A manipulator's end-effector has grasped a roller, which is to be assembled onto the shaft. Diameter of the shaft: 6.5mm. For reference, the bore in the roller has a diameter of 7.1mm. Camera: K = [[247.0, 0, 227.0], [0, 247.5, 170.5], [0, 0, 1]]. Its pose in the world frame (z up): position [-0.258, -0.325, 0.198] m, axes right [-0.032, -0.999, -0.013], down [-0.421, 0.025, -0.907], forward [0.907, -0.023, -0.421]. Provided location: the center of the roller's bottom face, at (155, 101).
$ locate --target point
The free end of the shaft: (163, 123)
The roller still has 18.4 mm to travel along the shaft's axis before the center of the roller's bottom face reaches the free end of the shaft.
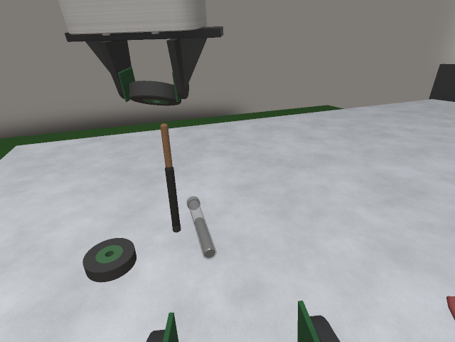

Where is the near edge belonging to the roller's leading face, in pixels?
(156, 97)
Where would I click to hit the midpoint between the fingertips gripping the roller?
(156, 97)
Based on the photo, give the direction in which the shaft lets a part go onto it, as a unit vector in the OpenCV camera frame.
[0.01, 0.91, 0.42]
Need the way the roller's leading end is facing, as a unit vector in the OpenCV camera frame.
[-0.04, 0.99, 0.09]
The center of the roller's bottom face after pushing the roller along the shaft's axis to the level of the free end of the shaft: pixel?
(158, 123)
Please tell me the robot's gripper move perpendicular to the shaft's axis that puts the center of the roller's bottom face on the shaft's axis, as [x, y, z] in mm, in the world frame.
[-2.4, -4.8, 0.0]
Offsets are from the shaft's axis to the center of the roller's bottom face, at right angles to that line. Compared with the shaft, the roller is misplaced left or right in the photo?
Left
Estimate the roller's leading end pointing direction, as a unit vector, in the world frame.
[-0.33, 0.06, -0.94]
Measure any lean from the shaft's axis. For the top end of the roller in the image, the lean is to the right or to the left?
right
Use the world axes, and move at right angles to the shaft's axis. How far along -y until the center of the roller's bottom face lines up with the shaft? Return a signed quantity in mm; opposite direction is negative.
4.8
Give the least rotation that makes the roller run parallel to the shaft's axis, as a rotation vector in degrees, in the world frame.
[-4, -19, 0]
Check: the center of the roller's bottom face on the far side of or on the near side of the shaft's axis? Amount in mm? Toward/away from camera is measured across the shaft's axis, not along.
Can't tell exactly from this view: probably between 1.0 mm to the near side and 14.0 mm to the far side. I'd look again from closer, or from another side.
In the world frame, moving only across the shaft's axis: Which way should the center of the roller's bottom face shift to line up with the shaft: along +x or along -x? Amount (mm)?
Unclear from this view: probably between 6.0 mm -x and 5.0 mm +x. I'd look again from closer, or from another side.
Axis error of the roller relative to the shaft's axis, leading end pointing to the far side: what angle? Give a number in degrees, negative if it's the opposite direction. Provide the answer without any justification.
-18.1
